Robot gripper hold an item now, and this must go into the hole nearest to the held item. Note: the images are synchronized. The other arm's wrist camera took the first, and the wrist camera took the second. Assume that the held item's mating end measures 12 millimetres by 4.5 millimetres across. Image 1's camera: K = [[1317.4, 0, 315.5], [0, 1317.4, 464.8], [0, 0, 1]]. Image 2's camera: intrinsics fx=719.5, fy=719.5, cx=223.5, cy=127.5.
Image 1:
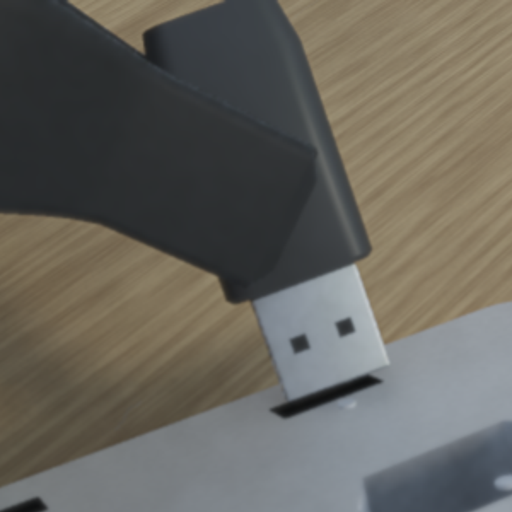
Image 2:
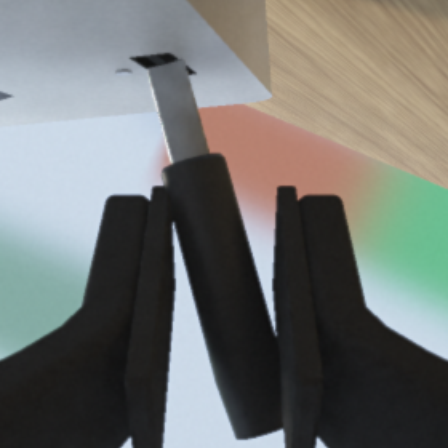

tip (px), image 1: [337, 382]
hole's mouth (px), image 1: [326, 395]
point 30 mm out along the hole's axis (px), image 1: [261, 127]
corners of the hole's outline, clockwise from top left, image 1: [267, 409], [365, 372], [385, 381], [285, 419]
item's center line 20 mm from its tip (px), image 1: [276, 210]
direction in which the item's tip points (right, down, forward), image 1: [0.33, 0.93, 0.18]
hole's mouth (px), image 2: [165, 66]
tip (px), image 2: [167, 77]
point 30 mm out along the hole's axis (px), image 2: [177, 318]
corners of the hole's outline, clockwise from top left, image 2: [127, 57], [170, 52], [198, 74], [160, 78]
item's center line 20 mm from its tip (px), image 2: [209, 233]
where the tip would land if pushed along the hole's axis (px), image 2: [166, 69]
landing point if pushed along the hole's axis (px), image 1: [339, 391]
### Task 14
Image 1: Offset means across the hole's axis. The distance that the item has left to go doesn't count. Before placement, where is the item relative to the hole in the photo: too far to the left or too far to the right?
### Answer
It's too far to the right.
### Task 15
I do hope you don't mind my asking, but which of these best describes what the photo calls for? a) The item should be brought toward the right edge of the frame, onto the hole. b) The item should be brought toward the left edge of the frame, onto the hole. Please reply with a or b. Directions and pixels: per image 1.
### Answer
b
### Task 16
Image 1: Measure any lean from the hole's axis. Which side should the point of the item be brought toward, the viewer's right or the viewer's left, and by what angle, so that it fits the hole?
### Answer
The viewer's left, 6°
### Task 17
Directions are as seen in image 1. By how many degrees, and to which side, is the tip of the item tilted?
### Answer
6° to the right
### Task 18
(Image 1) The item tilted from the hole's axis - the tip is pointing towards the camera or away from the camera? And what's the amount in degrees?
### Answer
11 deg towards
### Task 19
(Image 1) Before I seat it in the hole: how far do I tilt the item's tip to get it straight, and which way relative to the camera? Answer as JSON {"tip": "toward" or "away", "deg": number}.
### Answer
{"tip": "away", "deg": 11}
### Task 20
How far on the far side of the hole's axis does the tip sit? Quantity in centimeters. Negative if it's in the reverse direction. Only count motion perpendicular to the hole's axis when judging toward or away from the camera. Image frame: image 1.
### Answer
0.03
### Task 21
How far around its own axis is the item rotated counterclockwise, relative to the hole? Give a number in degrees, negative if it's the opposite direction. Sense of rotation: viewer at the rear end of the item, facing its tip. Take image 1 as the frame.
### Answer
-15
